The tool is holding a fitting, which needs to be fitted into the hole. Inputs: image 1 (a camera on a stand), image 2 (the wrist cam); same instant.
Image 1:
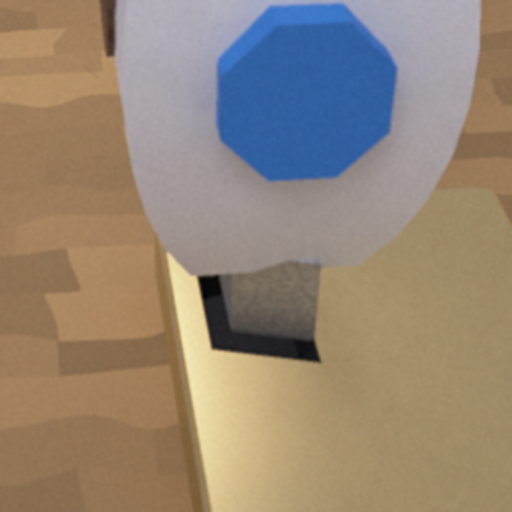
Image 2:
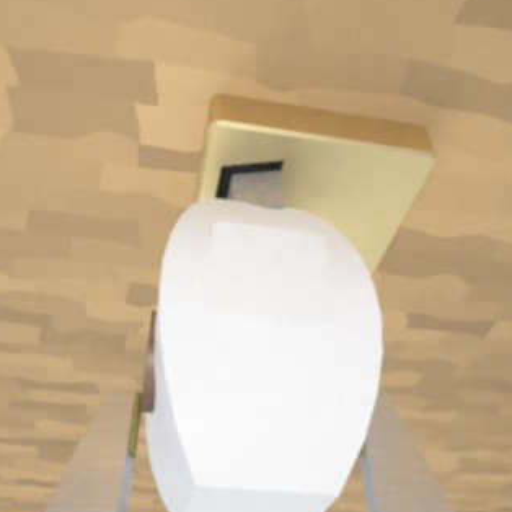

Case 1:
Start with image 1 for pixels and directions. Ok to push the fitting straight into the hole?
Yes. It's lined up and straight, so push it straight in.
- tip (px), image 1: (258, 284)
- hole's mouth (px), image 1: (250, 292)
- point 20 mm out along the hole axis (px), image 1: (255, 191)
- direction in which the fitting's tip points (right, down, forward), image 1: [-0.03, 0.75, 0.67]
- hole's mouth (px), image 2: (241, 206)
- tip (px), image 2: (246, 208)
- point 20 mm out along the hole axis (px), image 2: (242, 256)
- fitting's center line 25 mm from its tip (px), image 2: (247, 271)
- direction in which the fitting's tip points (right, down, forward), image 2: [0.00, -0.74, 0.67]
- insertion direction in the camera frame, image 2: [0.00, -0.75, 0.66]
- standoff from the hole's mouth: 1.1 mm
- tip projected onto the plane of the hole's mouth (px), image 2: (246, 205)
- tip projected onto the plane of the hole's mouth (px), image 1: (257, 289)

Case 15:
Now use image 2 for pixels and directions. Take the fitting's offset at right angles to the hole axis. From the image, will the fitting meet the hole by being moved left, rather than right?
Yes
